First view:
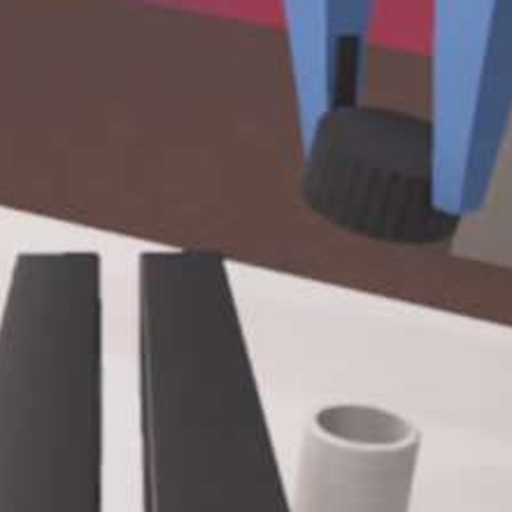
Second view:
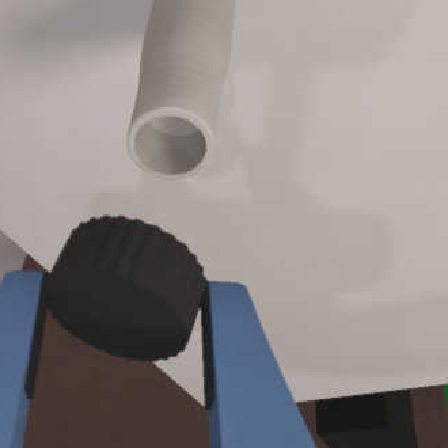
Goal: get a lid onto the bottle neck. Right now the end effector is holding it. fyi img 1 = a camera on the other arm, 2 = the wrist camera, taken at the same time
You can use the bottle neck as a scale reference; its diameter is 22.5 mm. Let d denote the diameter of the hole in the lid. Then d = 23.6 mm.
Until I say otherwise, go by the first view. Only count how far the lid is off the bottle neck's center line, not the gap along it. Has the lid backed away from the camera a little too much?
No
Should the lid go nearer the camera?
No
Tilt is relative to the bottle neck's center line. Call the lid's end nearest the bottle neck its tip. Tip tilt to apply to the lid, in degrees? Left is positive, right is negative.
-7°
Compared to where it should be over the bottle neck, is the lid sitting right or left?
left
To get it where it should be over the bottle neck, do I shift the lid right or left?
right
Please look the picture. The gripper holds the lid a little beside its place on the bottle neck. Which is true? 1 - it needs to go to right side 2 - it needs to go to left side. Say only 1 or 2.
1
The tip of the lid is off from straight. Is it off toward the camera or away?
away
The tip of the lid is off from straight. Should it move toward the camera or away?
toward
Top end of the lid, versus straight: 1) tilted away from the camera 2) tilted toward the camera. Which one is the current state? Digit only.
2
